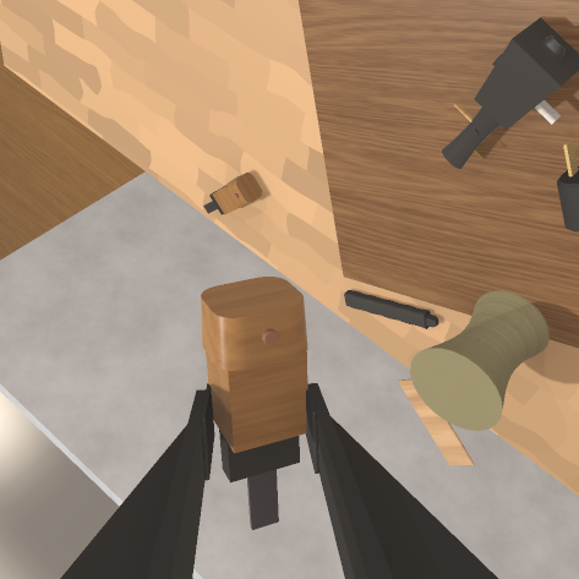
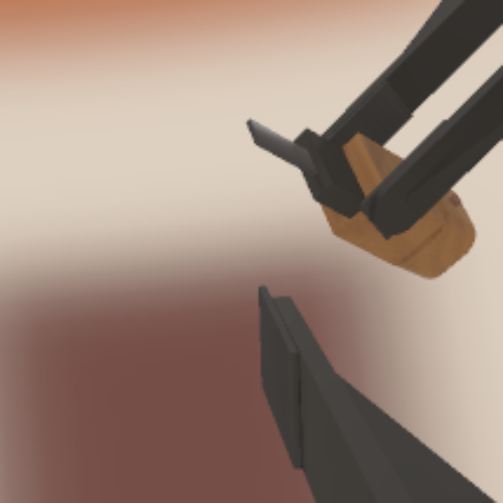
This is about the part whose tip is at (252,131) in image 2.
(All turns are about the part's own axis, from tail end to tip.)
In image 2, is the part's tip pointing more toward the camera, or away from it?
Toward
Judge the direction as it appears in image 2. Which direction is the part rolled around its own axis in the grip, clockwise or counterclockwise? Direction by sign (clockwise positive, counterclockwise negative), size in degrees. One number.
20
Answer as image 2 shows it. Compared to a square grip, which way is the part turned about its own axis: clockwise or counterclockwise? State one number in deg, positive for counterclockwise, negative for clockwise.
-20
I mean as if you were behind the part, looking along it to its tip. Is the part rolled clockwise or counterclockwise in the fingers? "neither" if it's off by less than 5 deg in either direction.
Counterclockwise
